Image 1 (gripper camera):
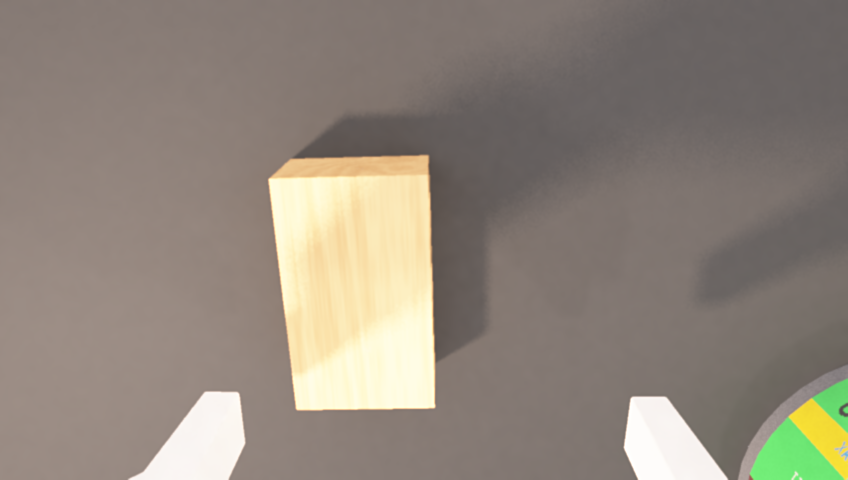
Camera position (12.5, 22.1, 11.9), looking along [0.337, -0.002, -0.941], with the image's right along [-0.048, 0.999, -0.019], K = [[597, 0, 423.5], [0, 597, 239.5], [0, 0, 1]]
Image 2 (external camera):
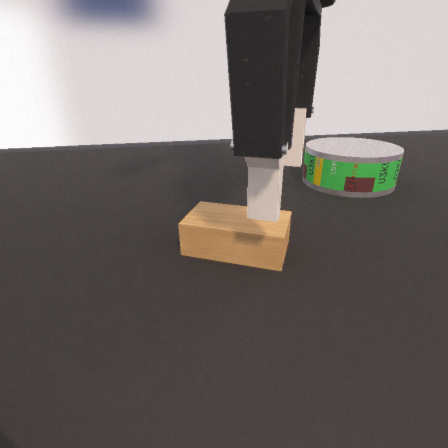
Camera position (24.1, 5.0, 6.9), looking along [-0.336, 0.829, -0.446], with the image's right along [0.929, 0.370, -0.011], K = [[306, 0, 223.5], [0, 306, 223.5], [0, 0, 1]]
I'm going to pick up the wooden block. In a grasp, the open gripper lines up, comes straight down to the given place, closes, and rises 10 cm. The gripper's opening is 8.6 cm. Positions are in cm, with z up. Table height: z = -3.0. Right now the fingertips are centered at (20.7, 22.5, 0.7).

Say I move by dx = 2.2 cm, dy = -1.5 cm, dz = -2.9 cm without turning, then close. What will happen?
The fingers miss it, and close on air.
